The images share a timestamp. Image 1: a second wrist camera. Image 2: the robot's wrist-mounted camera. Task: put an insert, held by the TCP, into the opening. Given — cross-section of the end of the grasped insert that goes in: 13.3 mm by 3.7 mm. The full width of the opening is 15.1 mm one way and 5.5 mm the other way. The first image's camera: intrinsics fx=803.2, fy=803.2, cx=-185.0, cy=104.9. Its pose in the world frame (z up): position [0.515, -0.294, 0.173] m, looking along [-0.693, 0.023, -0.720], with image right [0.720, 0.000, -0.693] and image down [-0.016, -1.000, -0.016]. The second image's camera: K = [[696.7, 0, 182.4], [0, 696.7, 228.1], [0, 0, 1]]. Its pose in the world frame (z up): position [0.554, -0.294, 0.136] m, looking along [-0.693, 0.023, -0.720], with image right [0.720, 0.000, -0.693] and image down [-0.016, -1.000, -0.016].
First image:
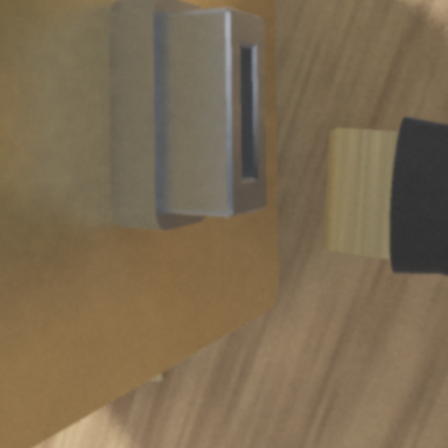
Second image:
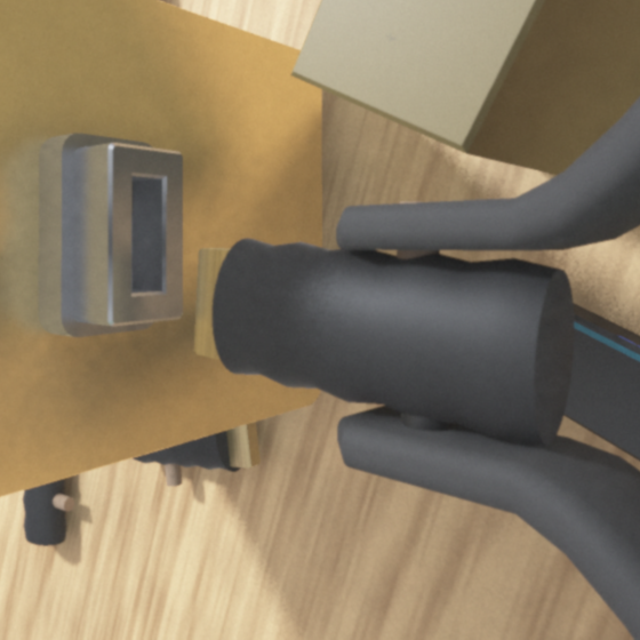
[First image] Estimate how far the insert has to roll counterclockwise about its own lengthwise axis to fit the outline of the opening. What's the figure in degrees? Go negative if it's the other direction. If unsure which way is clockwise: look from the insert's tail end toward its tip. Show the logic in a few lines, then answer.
Across its tip, its midline runs from (326, 244) to (333, 130)
Matched to the opening, that would run from (326, 244) to (333, 130)
So it's rolled about 0°
So: 0
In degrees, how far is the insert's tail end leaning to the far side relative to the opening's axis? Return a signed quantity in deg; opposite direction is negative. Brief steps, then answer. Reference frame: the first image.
If it were straight, the insert would be seen about 79° from end-on
It's seen about 79° from end-on
Its tail end leans 79 - 79 = 0°
So: 0
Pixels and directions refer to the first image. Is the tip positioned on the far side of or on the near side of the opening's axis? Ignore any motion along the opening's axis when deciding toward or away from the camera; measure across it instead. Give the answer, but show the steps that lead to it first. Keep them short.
The first image: tip at (330, 187), opening at (249, 112)
The second image: tip at (205, 299), opening at (149, 234)
Let g be the gap along the axis, d the offset away from the first image's camera, and s the offset downward in the first image
s ≈ 8.2 mm
In the first image it looks 7.7 mm out along the axis: 0.96 g + 0.27 d - 0.01 s = 7.7
In the second image it looks 7.0 mm out along the axis: 0.69 g + 0.73 d - 0.04 s = 7.0
Solving: g = 7.2 mm, d = 3.2 mm
So: Far side
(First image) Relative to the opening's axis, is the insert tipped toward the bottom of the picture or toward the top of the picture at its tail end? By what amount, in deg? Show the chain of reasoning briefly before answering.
Tip at (330, 187)
10 mm back along its center line: (444, 199)
If it were straight, that would be at (444, 193)
The difference has a component of 6.4 px toward the bottom of the picture
At about 9.88 px/mm, that's 6.4 / 9.88 = 0.6 mm
Its tail end leans asin(0.6 / 10) = 3° that way, so its tip points toward the top of the picture
So: Down, 3 deg
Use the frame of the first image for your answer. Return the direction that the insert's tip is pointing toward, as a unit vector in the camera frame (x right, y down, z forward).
[-0.72, -0.05, 0.69]
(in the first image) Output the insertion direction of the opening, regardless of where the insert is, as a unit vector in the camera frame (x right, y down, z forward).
[-0.72, 0.02, 0.69]
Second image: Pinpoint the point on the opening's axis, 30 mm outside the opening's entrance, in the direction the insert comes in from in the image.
(352, 231)
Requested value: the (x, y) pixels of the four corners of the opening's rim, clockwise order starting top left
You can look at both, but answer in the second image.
(134, 175), (164, 178), (164, 291), (133, 293)
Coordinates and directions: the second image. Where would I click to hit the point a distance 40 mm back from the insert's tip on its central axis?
(545, 354)
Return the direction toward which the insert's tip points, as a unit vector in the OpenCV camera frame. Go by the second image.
[-0.72, -0.05, 0.69]
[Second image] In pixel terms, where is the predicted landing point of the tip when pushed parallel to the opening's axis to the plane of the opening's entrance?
(165, 296)
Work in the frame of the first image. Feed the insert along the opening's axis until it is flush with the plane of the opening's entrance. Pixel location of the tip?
(258, 184)
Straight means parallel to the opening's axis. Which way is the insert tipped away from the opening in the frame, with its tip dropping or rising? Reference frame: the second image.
rising
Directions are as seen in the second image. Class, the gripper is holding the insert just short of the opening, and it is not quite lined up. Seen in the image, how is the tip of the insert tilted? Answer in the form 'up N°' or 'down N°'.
up 4°
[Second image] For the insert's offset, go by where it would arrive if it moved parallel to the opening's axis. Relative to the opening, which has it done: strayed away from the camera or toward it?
away
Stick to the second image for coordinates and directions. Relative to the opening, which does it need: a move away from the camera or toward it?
toward
